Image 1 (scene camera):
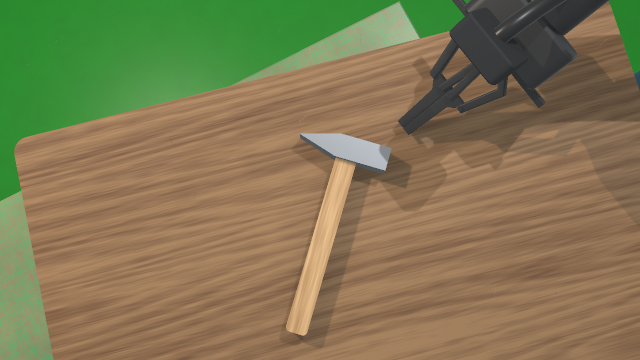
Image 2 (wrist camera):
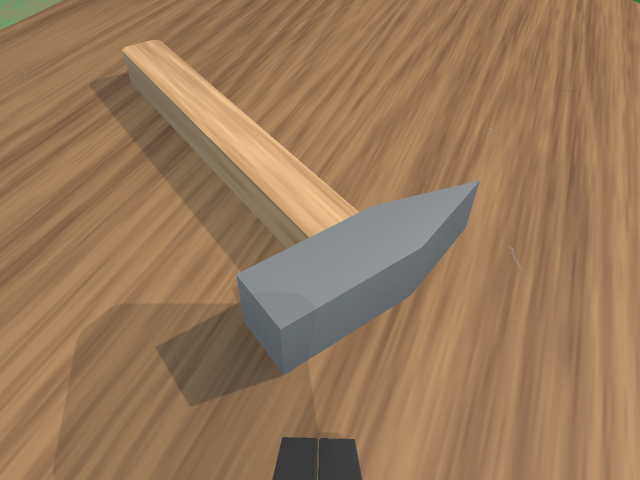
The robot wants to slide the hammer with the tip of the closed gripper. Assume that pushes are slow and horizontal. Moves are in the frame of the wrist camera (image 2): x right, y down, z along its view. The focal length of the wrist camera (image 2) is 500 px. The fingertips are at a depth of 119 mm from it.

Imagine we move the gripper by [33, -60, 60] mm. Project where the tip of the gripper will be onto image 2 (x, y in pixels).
[411, 216]

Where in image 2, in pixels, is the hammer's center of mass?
[337, 250]

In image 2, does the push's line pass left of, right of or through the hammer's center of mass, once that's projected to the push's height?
Right of it

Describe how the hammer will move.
It slides, and turns counterclockwise by about 15° (seen from above).
